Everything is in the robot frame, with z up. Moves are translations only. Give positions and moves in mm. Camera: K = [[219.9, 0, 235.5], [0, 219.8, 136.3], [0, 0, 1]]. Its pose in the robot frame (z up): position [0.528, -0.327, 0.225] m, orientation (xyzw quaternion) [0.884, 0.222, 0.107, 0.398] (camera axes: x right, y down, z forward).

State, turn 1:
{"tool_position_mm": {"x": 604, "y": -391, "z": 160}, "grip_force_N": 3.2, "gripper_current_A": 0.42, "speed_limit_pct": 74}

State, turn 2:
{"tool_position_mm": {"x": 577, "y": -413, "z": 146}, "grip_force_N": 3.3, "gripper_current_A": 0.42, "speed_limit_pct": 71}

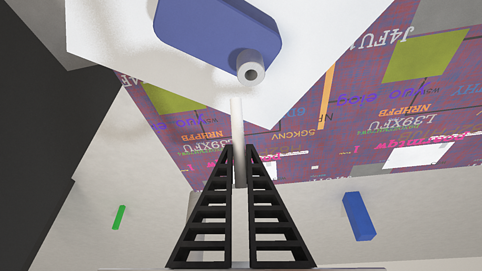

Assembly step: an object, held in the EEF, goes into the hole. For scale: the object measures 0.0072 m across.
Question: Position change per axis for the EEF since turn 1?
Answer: {"x": -27, "y": -22, "z": -14}
